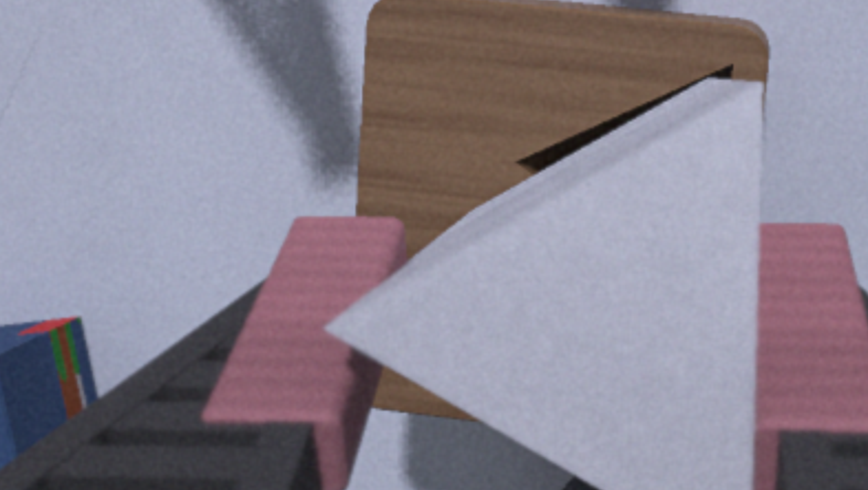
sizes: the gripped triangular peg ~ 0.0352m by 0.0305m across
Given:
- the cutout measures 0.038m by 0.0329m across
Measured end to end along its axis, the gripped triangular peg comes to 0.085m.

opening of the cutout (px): (651, 176)
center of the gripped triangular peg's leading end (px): (627, 212)
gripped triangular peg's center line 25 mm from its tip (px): (624, 234)
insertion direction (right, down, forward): [0.10, -0.19, 0.98]
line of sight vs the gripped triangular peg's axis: 5.8 degrees
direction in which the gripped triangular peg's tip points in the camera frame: [0.01, -0.13, 0.99]

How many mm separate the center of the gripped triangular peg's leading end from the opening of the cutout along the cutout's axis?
Can't tell exactly from nearly end-on: about 19 to 42 mm. A side view would settle it.
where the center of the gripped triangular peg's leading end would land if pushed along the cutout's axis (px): (651, 174)
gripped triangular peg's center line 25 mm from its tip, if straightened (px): (604, 246)

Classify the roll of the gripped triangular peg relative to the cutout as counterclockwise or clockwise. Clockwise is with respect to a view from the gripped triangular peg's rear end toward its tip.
counterclockwise

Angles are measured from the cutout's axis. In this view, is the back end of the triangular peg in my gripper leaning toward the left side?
No

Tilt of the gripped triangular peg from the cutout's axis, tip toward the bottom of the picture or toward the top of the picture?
down
